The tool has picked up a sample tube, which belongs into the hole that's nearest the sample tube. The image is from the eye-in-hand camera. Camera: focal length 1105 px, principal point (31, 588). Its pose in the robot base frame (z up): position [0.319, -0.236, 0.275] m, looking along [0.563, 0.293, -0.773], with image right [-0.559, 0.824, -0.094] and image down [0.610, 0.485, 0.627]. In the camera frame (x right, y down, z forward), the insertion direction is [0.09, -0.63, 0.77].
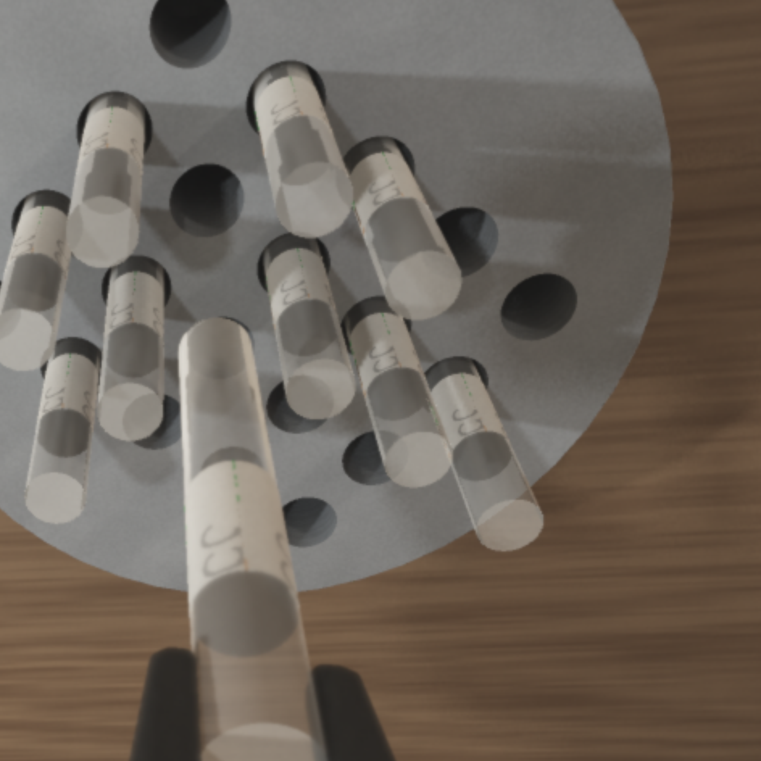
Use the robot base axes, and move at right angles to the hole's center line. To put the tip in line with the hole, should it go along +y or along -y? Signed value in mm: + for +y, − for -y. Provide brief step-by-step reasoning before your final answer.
Move right ≈ 0.5 mm, along [-0.69, 0.72, 0.00]
Move to the far side ≈ -2.2 mm, along [0.72, 0.69, 0.00]
y: 0.5 × 0.72 + -2.2 × 0.69 = -1.2 mm
Answer: -1.2

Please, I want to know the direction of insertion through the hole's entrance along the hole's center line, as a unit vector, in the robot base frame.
[0.00, 0.00, -1.00]

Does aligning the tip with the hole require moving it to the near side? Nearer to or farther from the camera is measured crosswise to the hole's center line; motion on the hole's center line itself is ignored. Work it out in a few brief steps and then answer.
Tip at (214, 349), hole at (206, 201)
Gap along the axis ≈ 58.9 mm
Pushed straight in, it lands at (204, 212)
Its miss has a component of 10.9 px to the far side
Scale that way ≈ 5.03 px/mm
Offset = 10.9 / 5.03 = 2.2 mm
Answer: Yes

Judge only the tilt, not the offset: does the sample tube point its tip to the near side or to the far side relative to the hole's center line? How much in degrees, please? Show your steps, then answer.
Tip at (214, 349)
50 mm back along its center line: (233, 518)
If it were straight, that would be at (228, 540)
The difference has a component of 20.8 px to the near side
At about 6.75 px/mm, that's 20.8 / 6.75 = 3.1 mm
Its tail end leans asin(3.1 / 50) = 4° that way, so its tip points to the far side
Answer: 4° to the far side

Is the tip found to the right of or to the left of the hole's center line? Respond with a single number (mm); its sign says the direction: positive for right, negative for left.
-0.5

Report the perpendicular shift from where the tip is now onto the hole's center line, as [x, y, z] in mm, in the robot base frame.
[-1.9, -1.1, 0.0]

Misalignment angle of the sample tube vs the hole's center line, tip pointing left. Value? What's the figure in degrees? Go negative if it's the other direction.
1
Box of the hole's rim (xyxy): [169, 163, 244, 237]
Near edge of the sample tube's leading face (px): (212, 319)
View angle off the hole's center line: 20°
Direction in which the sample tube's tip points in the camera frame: [0.09, -0.58, 0.81]
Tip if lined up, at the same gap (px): (217, 336)
